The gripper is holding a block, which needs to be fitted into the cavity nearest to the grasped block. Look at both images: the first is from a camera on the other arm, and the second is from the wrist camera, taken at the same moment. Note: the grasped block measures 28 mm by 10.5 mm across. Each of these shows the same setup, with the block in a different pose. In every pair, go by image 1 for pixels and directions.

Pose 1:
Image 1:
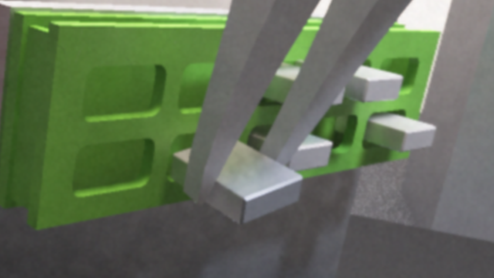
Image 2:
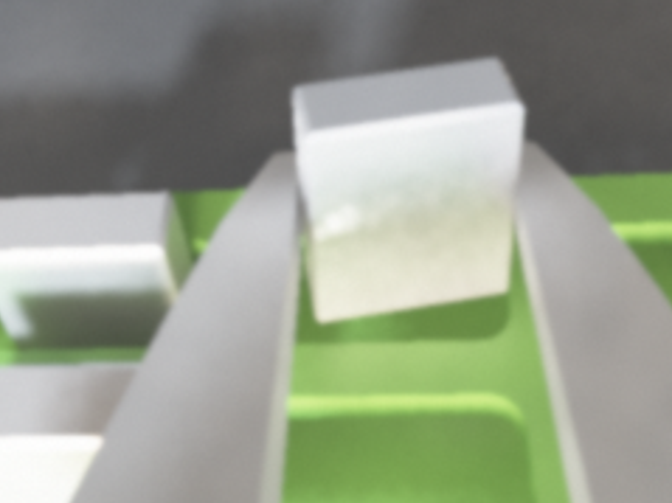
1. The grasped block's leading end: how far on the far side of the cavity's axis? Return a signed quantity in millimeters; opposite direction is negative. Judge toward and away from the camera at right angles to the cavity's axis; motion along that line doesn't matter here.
-3
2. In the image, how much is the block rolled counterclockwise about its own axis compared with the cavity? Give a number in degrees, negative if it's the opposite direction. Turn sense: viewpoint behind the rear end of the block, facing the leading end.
11
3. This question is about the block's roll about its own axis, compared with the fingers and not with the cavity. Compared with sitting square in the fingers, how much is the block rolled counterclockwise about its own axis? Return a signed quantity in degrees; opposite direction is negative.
11
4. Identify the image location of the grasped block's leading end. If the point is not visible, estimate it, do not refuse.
(199, 156)
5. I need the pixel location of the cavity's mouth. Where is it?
(202, 154)

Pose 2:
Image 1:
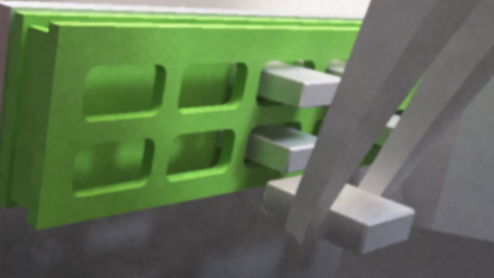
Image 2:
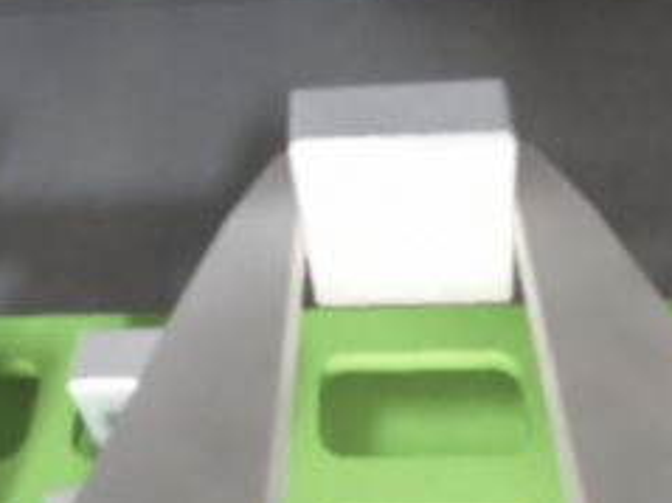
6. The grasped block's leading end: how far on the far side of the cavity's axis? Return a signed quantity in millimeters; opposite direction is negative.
0
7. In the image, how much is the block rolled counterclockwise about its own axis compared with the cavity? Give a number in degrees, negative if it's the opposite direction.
0
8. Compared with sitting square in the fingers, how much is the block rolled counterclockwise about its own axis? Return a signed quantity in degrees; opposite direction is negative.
0
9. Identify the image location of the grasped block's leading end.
(288, 190)
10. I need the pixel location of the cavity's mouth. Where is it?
(202, 154)
